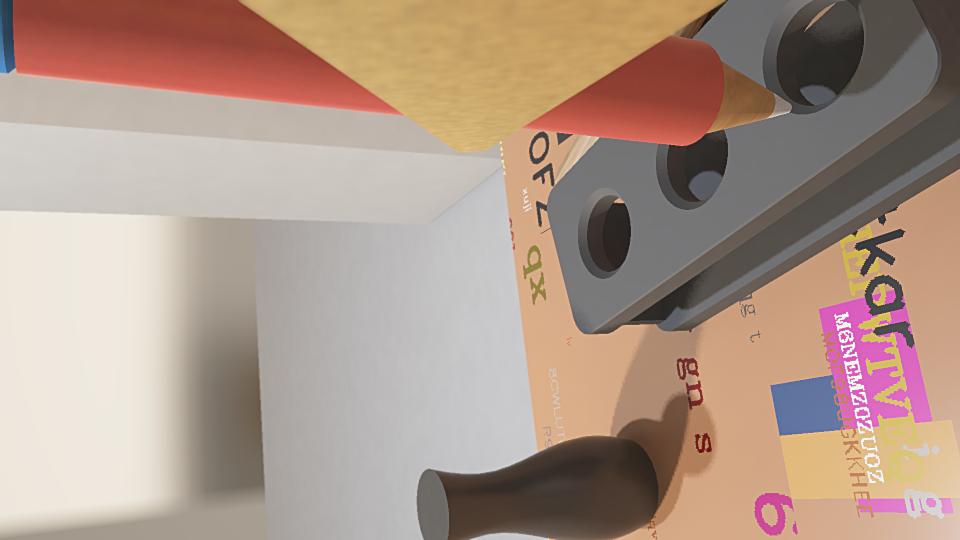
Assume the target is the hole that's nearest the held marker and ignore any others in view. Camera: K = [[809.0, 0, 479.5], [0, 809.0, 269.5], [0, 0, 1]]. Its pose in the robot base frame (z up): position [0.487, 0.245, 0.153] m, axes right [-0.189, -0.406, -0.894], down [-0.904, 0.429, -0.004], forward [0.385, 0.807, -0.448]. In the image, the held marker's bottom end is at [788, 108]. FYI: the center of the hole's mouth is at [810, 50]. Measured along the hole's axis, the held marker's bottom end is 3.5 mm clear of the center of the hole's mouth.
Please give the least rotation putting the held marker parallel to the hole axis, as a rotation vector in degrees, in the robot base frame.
[0, -1, 0]
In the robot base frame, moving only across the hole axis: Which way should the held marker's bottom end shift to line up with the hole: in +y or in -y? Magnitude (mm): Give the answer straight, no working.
6.1 mm -y
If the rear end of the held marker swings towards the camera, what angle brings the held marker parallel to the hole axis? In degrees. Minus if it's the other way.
0
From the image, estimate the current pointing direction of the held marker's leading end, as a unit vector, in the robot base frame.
[-0.01, 0.00, -1.00]
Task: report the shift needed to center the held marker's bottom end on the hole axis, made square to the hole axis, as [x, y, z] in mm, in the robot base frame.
[8.5, -6.1, 0.0]
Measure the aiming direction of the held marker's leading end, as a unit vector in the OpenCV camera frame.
[0.90, 0.02, 0.45]
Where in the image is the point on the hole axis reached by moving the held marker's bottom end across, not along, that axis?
[796, 47]
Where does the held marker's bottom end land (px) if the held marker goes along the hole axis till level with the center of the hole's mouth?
[802, 109]
